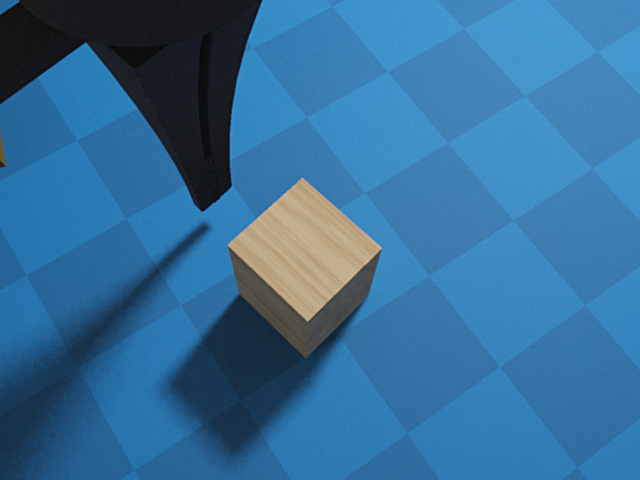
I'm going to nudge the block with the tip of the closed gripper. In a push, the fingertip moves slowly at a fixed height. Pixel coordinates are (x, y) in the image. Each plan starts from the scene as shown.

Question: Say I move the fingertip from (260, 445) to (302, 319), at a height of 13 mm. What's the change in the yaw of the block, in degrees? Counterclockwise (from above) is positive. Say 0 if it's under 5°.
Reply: 19

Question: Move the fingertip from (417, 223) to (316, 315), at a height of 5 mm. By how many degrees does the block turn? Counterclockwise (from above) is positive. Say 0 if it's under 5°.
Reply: -48

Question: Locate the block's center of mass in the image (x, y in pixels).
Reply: (304, 272)

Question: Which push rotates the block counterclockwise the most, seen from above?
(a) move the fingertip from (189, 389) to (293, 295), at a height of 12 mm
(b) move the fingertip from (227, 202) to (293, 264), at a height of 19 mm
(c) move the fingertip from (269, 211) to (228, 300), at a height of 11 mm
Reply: (c)
